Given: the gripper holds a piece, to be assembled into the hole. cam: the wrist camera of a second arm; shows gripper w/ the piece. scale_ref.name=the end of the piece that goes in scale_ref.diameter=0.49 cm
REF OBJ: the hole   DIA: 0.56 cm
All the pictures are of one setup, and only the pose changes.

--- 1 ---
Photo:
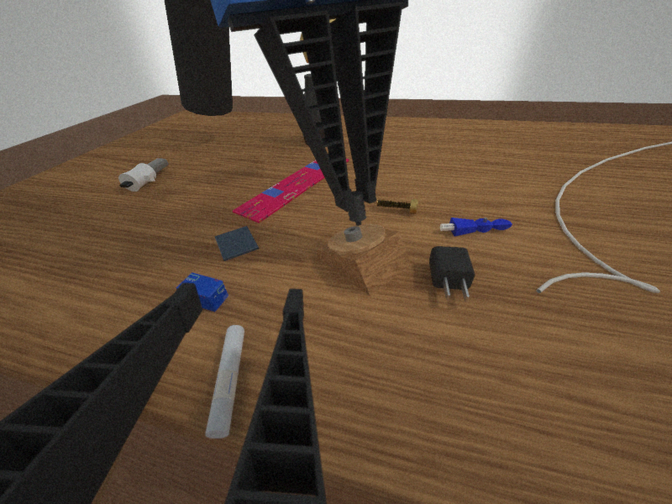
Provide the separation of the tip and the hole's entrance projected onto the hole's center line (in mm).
0.5 mm

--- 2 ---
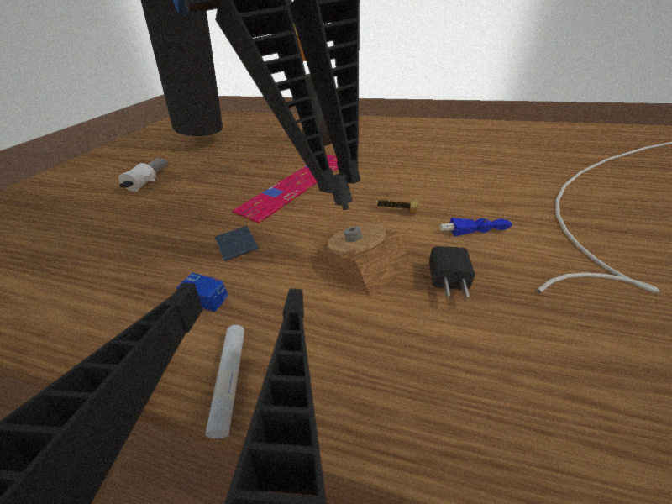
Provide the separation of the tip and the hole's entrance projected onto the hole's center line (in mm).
18.5 mm

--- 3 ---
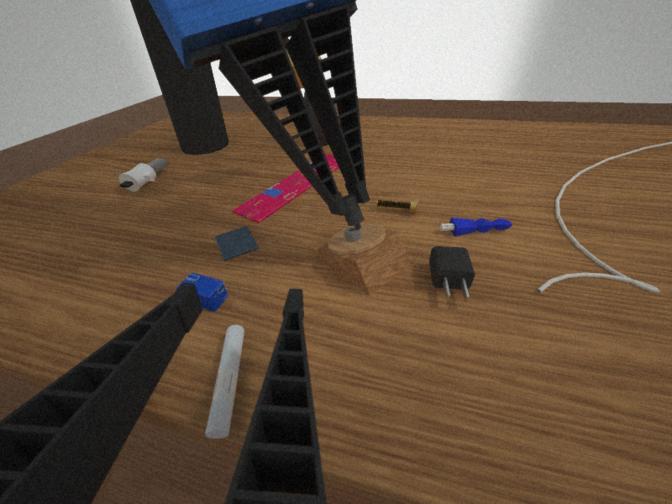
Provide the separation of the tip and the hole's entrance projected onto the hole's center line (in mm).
0.6 mm

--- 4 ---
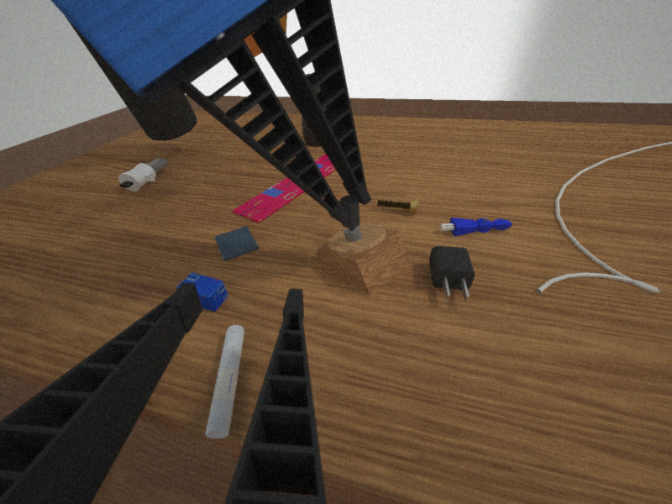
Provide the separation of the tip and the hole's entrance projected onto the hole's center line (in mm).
2.8 mm
